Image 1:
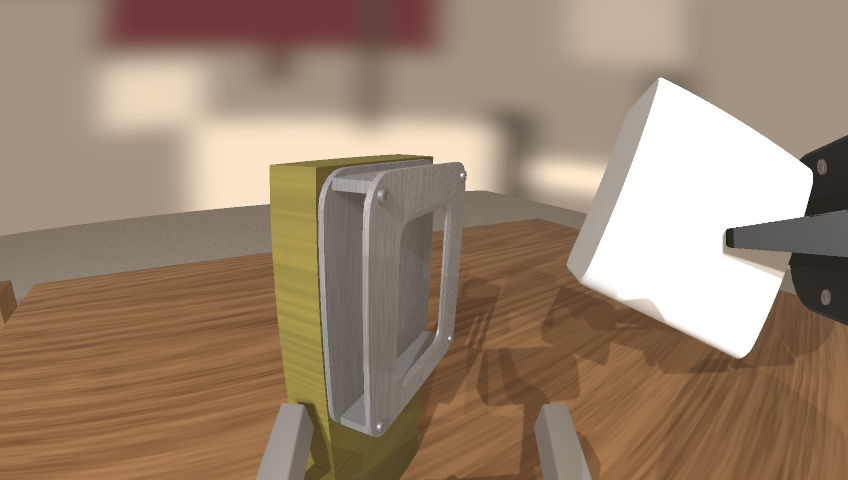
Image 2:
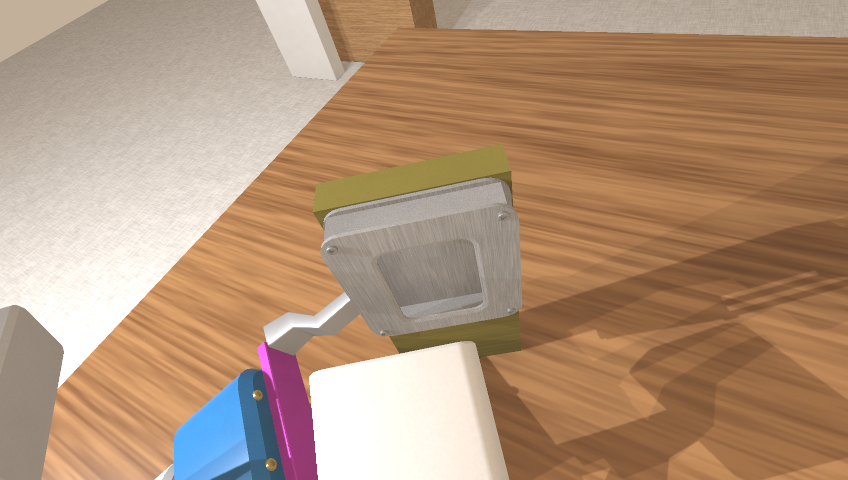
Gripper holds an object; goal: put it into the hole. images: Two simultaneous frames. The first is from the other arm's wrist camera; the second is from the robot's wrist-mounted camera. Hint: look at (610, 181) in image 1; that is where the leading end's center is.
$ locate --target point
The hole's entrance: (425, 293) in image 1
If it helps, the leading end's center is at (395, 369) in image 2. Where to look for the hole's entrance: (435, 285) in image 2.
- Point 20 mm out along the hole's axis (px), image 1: (484, 305)
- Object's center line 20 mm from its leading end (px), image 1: (676, 214)
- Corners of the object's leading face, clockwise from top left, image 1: (661, 73), (581, 282), (565, 264), (626, 113)
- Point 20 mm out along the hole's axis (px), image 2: (440, 328)
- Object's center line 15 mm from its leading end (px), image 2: (405, 430)
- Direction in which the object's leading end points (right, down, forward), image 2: [-0.20, -0.90, 0.39]
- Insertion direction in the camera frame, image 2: [-0.08, -0.77, 0.64]
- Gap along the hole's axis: 51.9 mm
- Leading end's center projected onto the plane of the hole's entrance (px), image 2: (389, 223)
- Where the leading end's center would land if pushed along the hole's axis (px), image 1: (422, 161)
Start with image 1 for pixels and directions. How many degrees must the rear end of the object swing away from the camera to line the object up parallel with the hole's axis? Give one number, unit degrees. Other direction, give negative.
-8
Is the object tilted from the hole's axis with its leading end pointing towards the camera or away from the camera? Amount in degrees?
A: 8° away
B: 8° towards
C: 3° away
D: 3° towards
B
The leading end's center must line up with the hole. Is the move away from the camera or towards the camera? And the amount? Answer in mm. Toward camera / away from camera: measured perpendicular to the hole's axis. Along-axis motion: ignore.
18.8 mm away
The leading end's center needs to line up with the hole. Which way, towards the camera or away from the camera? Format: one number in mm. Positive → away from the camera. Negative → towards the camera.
18.8
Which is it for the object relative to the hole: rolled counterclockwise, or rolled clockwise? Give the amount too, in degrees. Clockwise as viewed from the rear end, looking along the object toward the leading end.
12° clockwise
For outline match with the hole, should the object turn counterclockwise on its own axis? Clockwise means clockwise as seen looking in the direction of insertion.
Yes
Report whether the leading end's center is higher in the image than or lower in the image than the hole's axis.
Higher
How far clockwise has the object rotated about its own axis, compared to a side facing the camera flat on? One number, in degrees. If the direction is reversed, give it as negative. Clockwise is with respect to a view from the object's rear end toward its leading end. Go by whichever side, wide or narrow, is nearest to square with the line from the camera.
10
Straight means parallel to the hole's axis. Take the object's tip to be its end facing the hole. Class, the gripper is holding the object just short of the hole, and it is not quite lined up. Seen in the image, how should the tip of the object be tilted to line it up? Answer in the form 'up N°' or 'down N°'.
down 16°
